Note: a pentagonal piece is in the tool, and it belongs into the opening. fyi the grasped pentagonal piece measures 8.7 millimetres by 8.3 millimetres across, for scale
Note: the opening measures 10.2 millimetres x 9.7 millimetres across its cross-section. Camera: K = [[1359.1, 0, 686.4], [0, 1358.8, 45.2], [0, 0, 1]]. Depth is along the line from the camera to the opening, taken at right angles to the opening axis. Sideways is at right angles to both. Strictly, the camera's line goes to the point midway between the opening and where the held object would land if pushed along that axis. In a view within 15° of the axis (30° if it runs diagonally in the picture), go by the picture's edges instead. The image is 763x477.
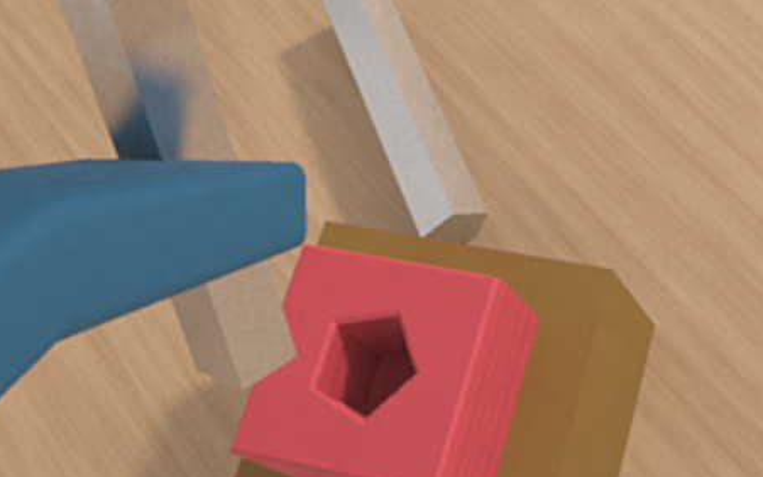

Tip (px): (249, 351)
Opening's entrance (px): (364, 362)
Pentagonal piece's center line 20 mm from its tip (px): (191, 180)
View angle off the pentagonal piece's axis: 47°
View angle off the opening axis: 28°
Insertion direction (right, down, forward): [0.19, 0.46, 0.87]
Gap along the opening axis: 10.7 mm
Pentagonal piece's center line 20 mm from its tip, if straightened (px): (127, 284)
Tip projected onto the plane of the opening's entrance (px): (301, 380)
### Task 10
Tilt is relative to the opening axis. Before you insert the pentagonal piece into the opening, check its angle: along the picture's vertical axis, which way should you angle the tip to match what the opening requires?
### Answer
Up
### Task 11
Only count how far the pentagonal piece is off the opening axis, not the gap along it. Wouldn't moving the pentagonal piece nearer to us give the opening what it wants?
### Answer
Yes
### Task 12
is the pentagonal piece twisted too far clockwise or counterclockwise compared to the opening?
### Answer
counterclockwise
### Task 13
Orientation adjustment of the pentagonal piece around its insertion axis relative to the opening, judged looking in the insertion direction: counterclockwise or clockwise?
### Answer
clockwise
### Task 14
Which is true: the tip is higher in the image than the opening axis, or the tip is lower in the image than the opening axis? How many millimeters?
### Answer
4.3 mm lower
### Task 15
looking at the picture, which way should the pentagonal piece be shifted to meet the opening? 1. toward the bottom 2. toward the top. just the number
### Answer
2
